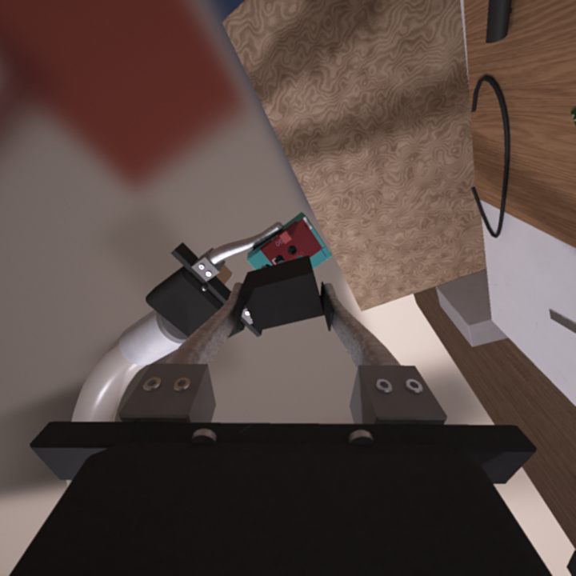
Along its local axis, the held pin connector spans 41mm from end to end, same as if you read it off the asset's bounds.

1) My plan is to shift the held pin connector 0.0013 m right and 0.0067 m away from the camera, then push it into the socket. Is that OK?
No. Swing the held pin connector's rear end 7 degrees right, pivoting on its leading end. Turn it 19 degrees counterclockwise, as seen from its rear end. Then make that move, and guide it straight in.
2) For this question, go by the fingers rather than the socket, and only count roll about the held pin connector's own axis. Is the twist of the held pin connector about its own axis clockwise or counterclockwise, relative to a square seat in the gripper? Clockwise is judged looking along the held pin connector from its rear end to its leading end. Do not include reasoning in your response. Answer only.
counterclockwise
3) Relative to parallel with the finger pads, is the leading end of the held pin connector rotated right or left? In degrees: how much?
right, 1 degree
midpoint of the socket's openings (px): (284, 265)
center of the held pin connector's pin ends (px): (284, 271)
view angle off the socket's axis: 22 degrees
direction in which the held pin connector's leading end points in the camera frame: [0.03, -0.45, 0.89]
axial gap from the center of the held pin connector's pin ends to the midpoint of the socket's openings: 0.0281 m
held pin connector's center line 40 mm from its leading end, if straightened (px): (293, 302)
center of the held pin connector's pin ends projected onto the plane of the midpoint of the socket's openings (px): (280, 257)
